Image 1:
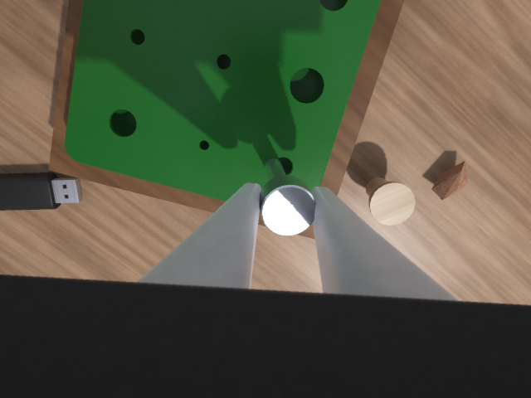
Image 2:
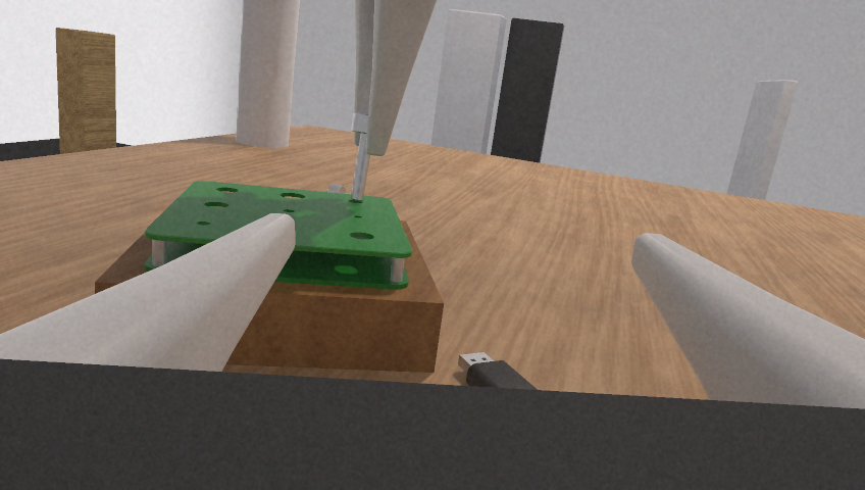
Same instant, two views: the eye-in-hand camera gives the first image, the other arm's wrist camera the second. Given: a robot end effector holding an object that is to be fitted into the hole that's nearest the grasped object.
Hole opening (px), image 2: [355, 201]
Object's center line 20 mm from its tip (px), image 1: [279, 184]
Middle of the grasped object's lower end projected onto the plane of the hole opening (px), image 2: [356, 203]
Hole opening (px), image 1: [283, 166]
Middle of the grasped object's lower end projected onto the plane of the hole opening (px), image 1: [273, 165]
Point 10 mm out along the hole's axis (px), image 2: [357, 182]
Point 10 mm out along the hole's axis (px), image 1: [284, 172]
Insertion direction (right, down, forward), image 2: [-0.13, 0.95, 0.28]

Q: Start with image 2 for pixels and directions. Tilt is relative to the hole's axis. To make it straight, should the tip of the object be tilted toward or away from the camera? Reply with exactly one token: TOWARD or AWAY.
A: AWAY

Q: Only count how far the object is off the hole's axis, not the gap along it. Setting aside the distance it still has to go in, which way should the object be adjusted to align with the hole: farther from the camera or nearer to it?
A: Farther

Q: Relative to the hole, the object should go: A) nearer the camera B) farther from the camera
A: B
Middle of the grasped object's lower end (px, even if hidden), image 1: [273, 165]
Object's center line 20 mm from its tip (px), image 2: [363, 160]
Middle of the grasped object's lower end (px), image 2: [356, 200]

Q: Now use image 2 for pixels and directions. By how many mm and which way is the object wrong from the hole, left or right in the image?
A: 0.6 mm right

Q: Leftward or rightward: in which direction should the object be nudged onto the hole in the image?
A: Leftward

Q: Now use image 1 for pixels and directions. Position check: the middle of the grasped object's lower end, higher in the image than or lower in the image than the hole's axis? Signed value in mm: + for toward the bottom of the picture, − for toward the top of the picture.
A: -0.7

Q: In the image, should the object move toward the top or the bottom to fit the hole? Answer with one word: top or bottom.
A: bottom
